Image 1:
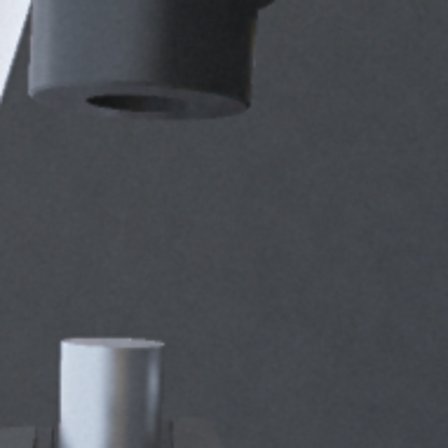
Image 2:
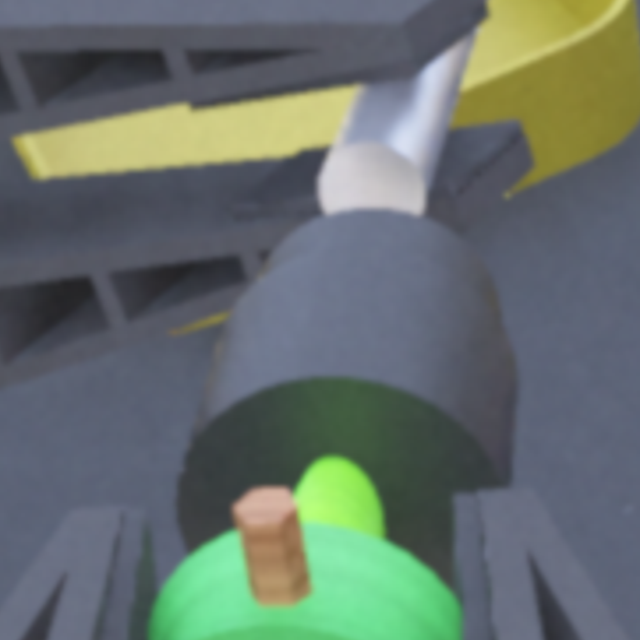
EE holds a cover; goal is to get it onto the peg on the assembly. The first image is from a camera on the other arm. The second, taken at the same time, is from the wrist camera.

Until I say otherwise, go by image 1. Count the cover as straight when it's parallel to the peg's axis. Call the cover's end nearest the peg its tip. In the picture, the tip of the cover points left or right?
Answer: left

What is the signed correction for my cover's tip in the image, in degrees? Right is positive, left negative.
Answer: 2°

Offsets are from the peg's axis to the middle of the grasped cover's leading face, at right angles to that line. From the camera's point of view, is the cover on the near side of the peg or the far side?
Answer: The far side.

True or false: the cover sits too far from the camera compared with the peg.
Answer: True

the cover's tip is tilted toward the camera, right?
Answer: yes

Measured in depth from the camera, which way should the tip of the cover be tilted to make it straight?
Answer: Away from the camera
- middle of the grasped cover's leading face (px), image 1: x=139, y=103
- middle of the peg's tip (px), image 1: x=113, y=342
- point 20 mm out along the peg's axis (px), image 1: x=119, y=122
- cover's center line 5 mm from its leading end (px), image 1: x=142, y=47
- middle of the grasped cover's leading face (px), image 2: x=376, y=319
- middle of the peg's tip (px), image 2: x=372, y=192
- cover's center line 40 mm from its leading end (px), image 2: x=323, y=617
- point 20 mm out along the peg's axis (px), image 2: x=333, y=299
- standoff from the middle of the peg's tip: 22 mm
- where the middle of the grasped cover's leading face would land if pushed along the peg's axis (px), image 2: x=415, y=199
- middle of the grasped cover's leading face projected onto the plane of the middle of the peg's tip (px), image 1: x=131, y=339
